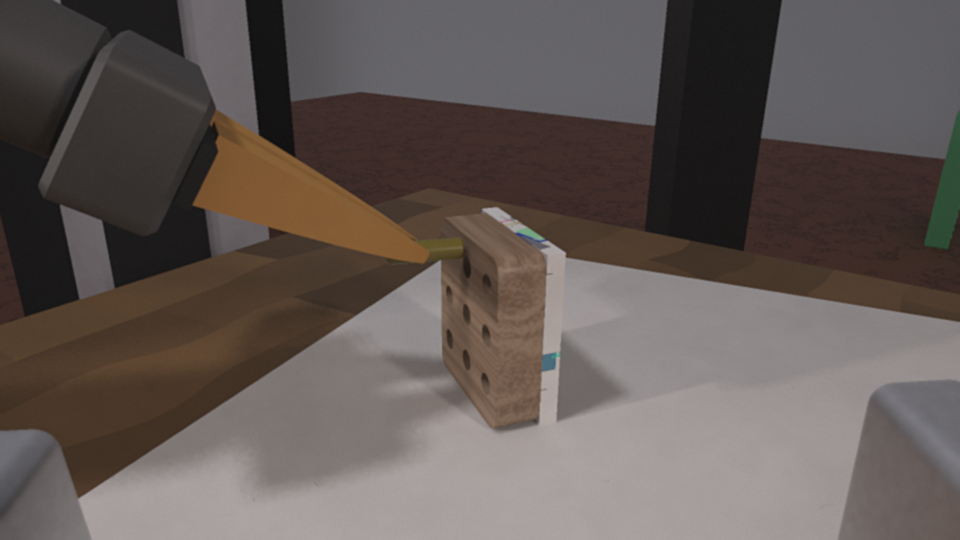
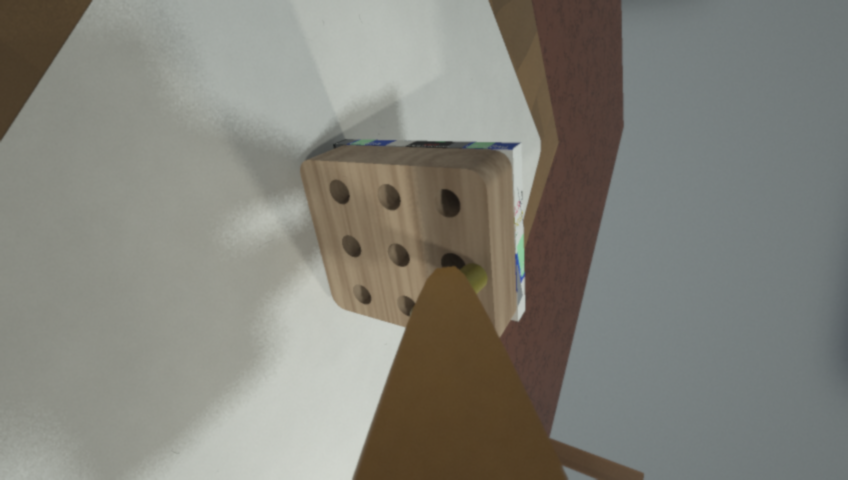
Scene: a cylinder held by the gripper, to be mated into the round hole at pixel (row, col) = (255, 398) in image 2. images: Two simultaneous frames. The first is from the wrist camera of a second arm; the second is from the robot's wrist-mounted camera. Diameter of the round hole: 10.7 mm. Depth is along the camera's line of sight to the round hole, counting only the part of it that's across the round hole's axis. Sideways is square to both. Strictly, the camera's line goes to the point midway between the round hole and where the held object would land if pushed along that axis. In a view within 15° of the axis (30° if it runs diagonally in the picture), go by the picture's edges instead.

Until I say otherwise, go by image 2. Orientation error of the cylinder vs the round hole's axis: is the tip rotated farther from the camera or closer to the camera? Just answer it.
farther

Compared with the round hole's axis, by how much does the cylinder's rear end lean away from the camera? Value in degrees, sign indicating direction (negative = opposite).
-5
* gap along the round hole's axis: 2.3 mm
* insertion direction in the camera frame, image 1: [0.93, -0.13, 0.35]
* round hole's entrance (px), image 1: [466, 314]
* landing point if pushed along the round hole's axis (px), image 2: [478, 271]
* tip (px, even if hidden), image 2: [475, 274]
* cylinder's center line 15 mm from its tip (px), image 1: [431, 250]
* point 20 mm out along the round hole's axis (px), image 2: [367, 280]
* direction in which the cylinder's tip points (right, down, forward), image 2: [0.52, -0.30, 0.80]

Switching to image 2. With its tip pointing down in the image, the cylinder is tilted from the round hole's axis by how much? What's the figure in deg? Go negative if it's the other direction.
5

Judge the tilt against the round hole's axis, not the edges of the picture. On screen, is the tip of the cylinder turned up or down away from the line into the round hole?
down
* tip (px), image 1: [462, 247]
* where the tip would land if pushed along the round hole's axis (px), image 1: [467, 247]

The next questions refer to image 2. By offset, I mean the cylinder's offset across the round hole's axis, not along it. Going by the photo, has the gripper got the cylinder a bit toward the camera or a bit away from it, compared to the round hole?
A bit toward the camera, 23.9 mm.

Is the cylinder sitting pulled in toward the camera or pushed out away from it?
Pulled in toward the camera, 23.9 mm.

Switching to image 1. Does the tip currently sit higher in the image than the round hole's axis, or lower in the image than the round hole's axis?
higher

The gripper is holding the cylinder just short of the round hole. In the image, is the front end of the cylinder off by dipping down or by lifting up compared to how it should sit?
down

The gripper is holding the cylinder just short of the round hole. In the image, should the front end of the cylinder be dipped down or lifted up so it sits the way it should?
up
